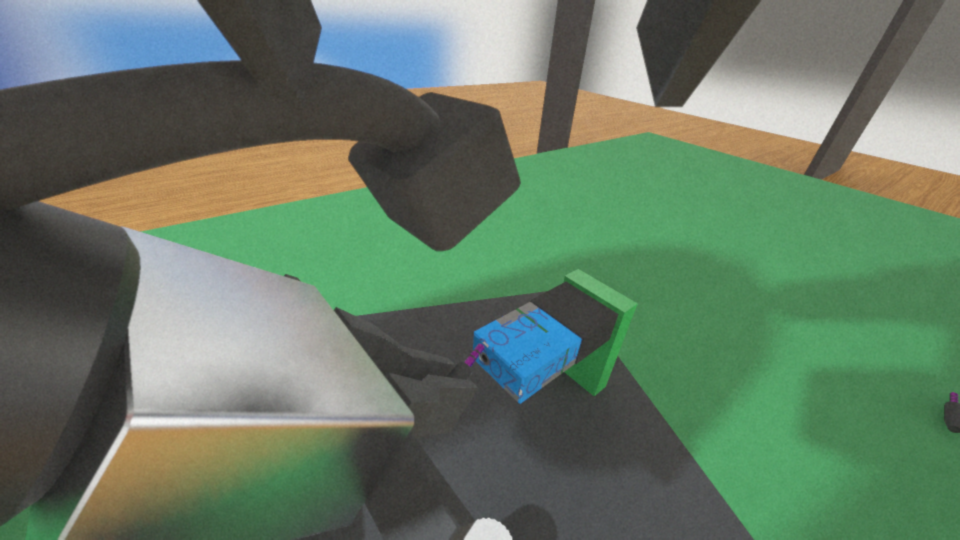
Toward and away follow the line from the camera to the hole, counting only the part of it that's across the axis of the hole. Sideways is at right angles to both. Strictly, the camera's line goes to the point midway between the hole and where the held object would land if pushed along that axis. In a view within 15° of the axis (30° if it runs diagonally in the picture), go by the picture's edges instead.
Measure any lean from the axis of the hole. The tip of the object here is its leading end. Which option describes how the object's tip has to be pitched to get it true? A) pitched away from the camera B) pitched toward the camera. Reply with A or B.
B
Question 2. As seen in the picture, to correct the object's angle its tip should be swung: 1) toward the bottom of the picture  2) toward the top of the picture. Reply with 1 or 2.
1
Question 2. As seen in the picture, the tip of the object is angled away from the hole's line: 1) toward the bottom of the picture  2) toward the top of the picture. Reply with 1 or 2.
2
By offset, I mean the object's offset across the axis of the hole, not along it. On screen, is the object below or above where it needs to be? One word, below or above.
above
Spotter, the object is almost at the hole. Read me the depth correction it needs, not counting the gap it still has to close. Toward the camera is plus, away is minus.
-7.4 mm
